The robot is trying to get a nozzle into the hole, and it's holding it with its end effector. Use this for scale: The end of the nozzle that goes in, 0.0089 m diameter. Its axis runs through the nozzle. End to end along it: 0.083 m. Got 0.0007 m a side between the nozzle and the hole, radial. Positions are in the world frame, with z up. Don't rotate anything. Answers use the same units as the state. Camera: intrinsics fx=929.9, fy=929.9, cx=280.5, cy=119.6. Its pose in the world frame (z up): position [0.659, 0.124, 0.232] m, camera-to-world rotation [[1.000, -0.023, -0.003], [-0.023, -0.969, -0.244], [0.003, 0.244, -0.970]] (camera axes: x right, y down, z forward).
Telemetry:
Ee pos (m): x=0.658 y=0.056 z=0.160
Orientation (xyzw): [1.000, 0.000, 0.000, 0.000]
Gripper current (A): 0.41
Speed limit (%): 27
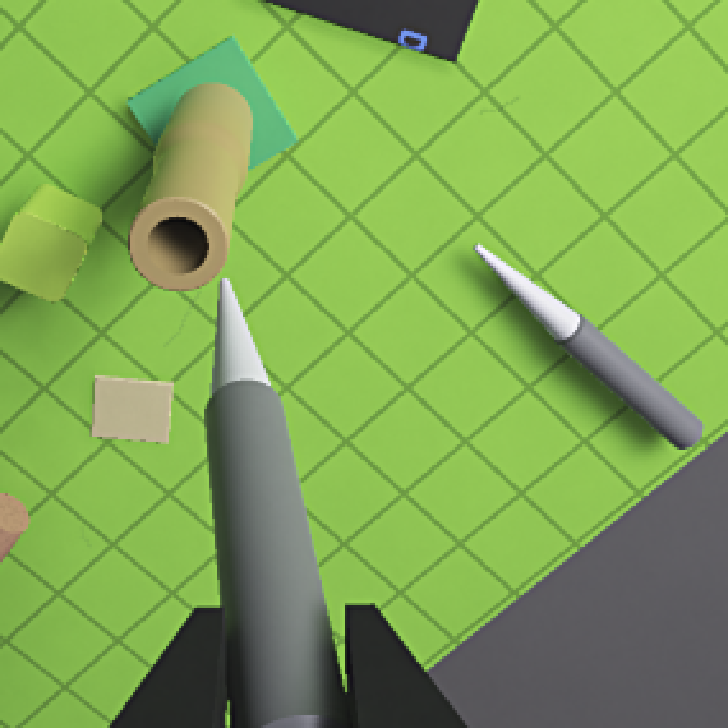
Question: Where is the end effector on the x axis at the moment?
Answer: 0.658 m

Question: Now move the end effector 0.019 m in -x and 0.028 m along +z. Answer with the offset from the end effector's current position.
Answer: x=-0.019 y=0.000 z=0.028

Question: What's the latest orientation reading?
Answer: [1.000, 0.000, 0.000, 0.000]
